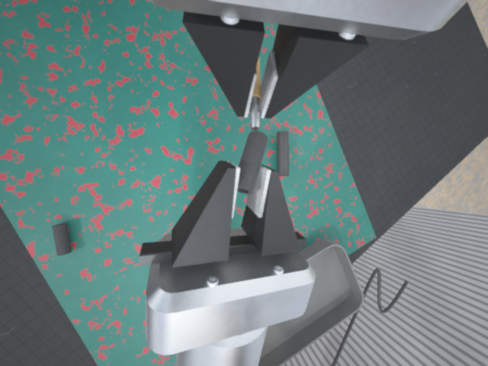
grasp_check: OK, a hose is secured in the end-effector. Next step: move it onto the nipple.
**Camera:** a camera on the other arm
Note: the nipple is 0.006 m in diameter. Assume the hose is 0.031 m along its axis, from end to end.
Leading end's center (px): [258, 137]
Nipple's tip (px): [255, 128]
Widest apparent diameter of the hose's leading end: 20 px
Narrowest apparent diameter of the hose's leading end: 11 px
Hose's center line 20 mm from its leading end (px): [248, 170]
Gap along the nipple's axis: 4.6 mm
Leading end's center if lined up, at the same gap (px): [255, 136]
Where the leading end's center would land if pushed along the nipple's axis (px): [258, 129]
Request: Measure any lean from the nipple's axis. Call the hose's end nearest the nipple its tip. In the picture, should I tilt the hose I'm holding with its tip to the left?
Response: Yes
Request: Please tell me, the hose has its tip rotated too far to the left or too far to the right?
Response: Too far to the right.
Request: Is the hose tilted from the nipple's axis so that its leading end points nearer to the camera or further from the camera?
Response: Further
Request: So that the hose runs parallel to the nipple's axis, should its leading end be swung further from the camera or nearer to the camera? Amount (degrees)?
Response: 10.6° nearer
